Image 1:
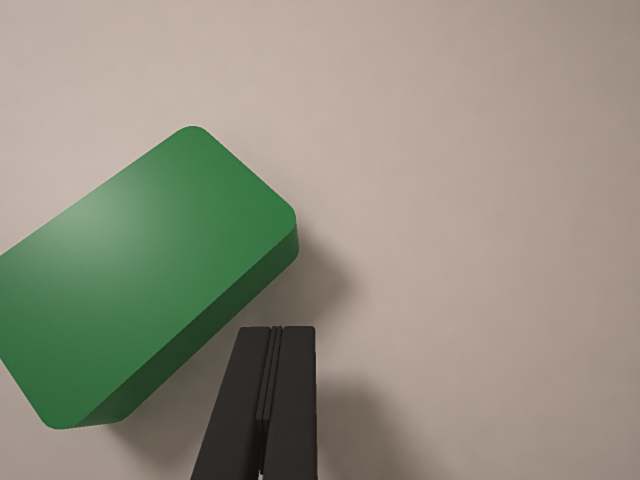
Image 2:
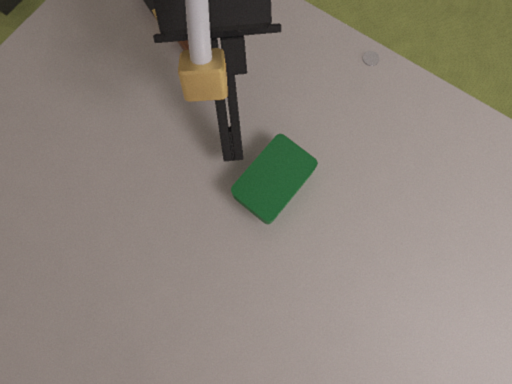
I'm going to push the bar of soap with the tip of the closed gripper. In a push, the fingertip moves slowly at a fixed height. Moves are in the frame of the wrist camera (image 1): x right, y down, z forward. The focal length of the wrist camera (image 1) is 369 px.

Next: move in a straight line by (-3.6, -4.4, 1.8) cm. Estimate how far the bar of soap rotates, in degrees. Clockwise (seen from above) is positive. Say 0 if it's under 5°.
-44

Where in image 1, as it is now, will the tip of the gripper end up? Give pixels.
(174, 198)

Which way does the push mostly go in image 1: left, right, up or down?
up
